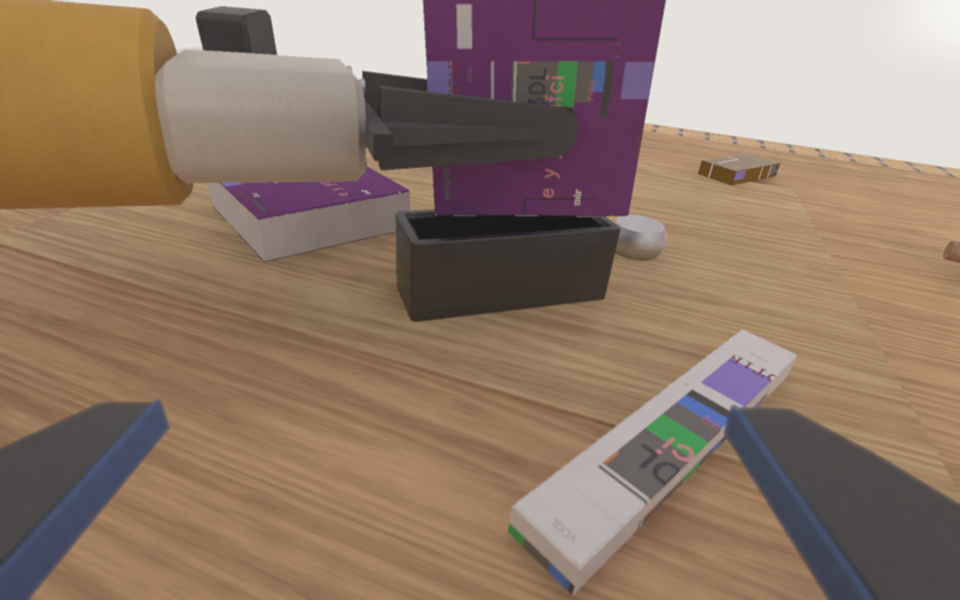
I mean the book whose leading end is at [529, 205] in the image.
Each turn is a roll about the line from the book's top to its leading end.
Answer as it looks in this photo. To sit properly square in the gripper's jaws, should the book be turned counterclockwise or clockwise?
Counterclockwise
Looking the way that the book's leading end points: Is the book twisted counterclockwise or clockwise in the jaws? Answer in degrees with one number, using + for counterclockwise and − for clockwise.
-20
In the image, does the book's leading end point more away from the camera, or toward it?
Away
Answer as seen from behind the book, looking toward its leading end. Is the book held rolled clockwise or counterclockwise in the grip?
Clockwise
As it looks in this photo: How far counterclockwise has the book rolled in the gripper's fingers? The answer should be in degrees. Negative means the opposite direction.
-20
